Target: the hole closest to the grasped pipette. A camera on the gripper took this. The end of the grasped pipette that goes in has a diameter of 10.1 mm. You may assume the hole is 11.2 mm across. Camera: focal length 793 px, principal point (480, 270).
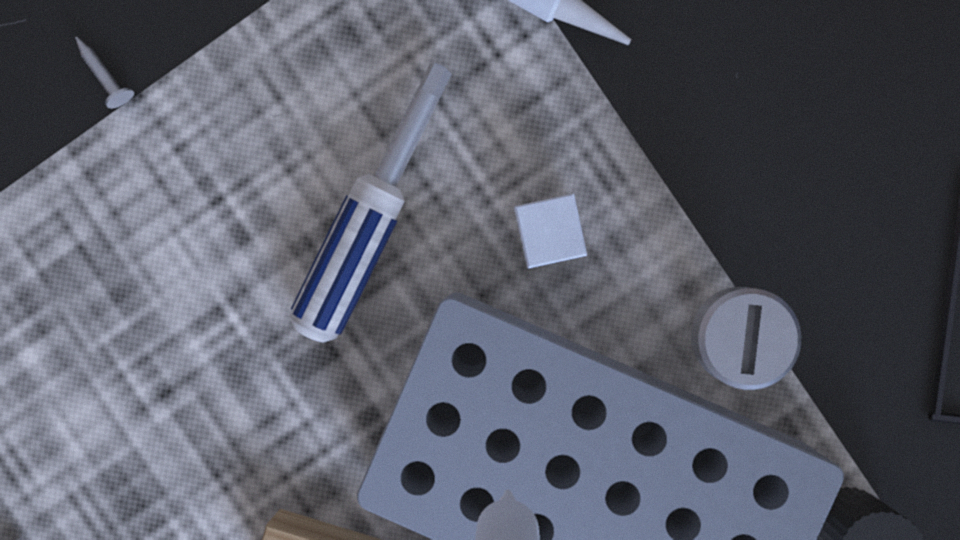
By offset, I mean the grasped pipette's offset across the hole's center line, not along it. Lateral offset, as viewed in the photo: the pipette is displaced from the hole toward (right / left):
Right
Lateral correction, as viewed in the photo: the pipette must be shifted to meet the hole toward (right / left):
Left
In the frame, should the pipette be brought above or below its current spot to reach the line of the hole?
Above
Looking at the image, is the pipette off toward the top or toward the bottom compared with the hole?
It's off toward the bottom of the image.
